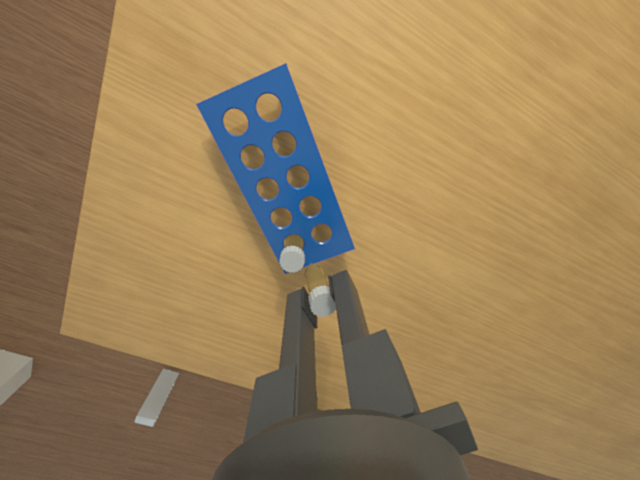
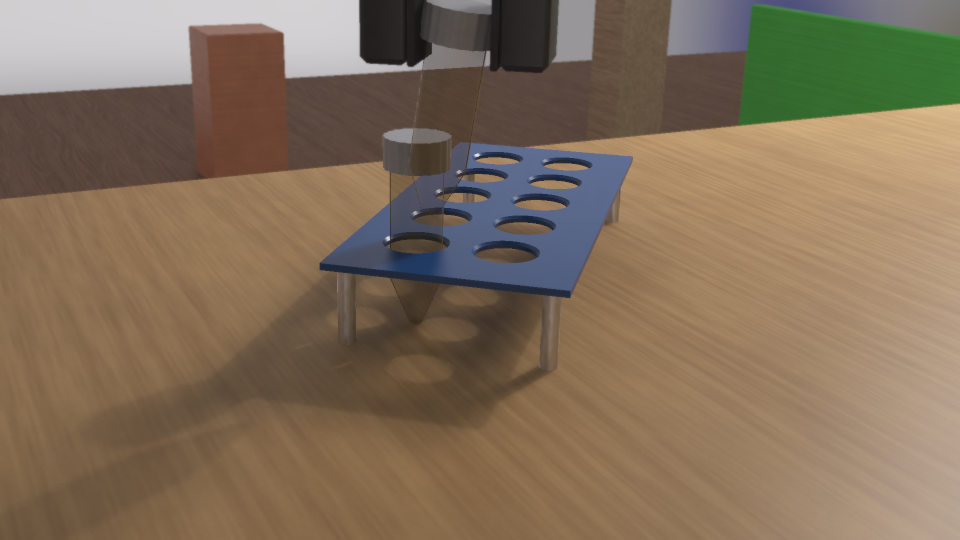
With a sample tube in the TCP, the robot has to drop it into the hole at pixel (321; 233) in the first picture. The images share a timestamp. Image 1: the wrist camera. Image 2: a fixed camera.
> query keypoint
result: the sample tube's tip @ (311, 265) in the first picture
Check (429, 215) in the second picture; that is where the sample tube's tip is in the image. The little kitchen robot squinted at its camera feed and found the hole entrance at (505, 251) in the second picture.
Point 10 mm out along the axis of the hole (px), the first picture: (322, 238)

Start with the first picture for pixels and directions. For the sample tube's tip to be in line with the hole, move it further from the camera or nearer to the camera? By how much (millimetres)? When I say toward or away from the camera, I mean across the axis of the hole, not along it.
22.2 mm nearer

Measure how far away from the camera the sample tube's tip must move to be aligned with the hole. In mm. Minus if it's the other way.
-22.2
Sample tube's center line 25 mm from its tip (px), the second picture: (444, 124)
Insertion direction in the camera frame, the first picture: [-0.04, -0.42, 0.91]
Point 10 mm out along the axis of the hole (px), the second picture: (507, 217)

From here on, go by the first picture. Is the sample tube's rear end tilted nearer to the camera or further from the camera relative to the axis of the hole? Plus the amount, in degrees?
1.2° nearer
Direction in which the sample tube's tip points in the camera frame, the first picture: [-0.19, -0.39, 0.90]
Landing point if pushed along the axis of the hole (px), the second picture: (429, 265)
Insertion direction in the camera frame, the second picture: [-0.03, 0.94, 0.34]
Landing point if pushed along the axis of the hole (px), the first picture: (311, 257)
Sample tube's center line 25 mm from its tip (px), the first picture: (316, 281)

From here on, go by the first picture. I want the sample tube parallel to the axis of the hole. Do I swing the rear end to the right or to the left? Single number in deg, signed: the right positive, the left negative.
-8.5

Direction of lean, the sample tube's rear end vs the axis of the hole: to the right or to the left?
Right
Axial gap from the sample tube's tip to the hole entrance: 14.1 mm

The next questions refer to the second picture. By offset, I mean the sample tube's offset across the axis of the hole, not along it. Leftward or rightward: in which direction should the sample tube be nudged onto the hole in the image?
Rightward
